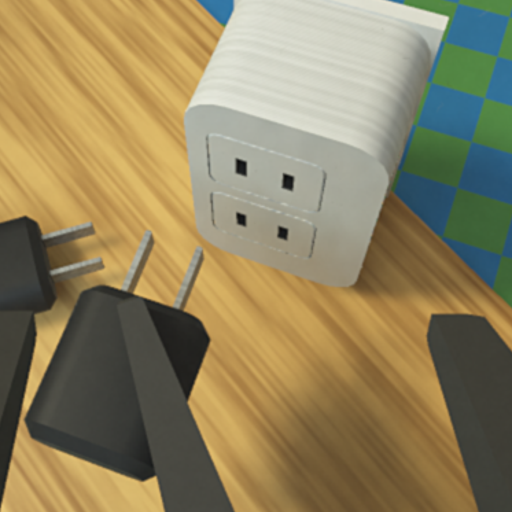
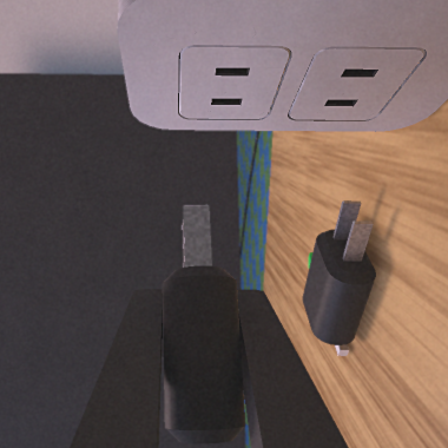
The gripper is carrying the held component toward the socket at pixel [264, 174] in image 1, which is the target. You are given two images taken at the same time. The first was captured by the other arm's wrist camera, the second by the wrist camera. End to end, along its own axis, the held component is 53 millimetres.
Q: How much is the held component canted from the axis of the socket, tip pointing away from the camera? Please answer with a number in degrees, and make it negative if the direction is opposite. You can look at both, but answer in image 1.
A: -2
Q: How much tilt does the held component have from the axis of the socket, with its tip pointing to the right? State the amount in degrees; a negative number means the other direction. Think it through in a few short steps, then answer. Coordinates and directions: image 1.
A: Tip at [175, 243]
50 mm back along its center line: [92, 446]
If it were straight, that would be at [86, 443]
The difference has a component of 6.4 px to the right
At about 4.68 px/mm, that's 6.4 / 4.68 = 1.4 mm
Its back end leans asin(1.4 / 50) = 2° that way, so its tip points to the left
=> -2
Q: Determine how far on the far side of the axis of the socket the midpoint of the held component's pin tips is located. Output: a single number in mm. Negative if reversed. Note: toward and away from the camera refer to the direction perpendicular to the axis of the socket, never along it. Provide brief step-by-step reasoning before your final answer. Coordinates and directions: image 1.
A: Image 1: tip at [175, 243], socket at [264, 174]
Image 2: tip at [194, 214], socket at [229, 87]
Let g be the gap along the axis, d the offset away from image 1's camera, and s the offset to the right in image 1
s ≈ -13.3 mm
In image 1 it looks 22.7 mm out along the axis: 0.88 g + 0.47 d + 0.02 s = 22.7
In image 2 it looks -9.6 mm across the axis (right is positive): 0.95 d + 0.33 s = -9.6
Solving: g = 29.0 mm, d = -5.5 mm
=> -5.5
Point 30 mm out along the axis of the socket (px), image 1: [222, 276]
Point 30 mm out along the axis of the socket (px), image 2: [232, 202]
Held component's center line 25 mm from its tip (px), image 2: [198, 312]
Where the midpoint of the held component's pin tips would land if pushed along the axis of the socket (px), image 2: [194, 112]
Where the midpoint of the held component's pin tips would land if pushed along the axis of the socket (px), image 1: [220, 144]
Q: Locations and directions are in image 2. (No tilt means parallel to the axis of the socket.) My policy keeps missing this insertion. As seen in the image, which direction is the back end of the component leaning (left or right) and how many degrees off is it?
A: Right, 2 degrees
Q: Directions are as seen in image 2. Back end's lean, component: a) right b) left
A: a
